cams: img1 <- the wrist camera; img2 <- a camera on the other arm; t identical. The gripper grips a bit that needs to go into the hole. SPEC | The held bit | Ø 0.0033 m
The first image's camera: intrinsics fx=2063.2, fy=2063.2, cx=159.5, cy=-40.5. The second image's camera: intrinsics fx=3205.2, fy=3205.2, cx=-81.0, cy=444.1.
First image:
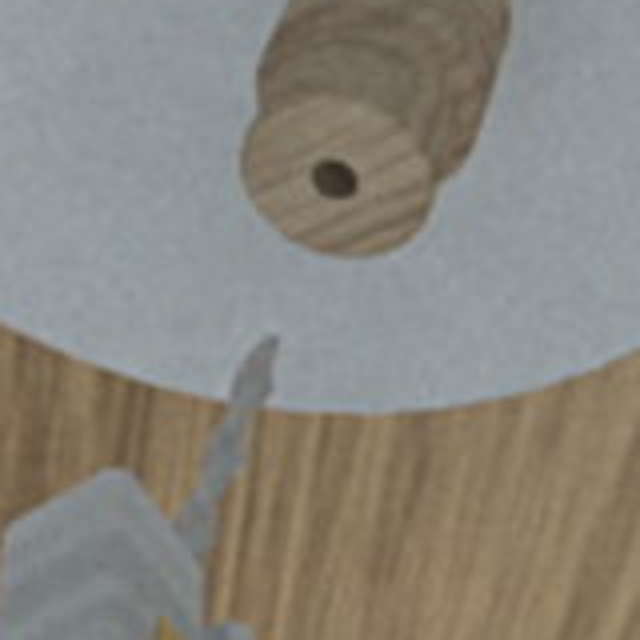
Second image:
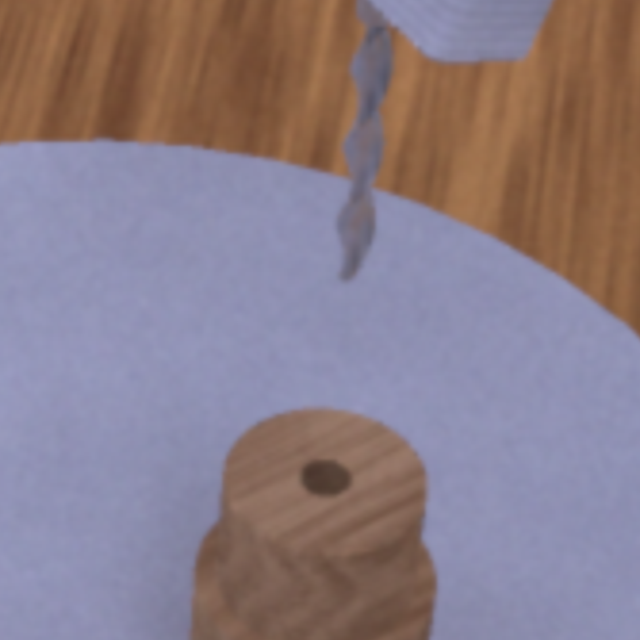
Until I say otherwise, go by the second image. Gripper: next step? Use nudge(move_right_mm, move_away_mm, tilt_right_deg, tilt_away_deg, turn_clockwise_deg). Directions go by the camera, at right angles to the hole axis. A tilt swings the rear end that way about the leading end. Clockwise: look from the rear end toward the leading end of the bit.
nudge(-0.3, -0.5, 0, 0, 0)
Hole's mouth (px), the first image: [334, 180]
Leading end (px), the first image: [268, 348]
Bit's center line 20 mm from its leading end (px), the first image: [198, 520]
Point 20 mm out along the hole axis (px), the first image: [278, 315]
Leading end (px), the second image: [350, 270]
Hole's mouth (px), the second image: [325, 477]
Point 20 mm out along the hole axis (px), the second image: [342, 314]
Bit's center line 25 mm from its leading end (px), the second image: [375, 34]
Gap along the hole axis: 24.7 mm
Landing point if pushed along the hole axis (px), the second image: [329, 473]
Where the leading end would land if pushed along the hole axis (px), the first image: [338, 177]
